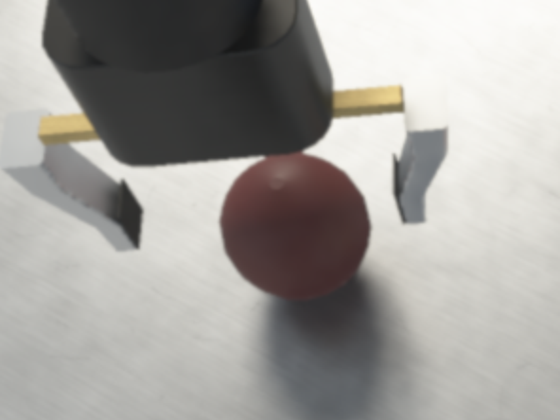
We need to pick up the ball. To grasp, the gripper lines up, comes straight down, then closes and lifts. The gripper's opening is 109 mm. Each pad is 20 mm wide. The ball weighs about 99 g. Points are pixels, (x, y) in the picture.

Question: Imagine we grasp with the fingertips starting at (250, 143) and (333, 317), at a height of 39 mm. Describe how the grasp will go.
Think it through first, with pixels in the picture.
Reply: Way in: clear.
The fingers overlap it by 30 mm from their tips.
Width at the pads: 67 mm
Once gripped, the pads press on it about 10° from head-on.
Weight: about 99 g
Center of mass: (296, 226), 3 mm horizontally from the middle of where it's gripped
The pads can hold that.
Answer: It's held firmly, and lifts cleanly.
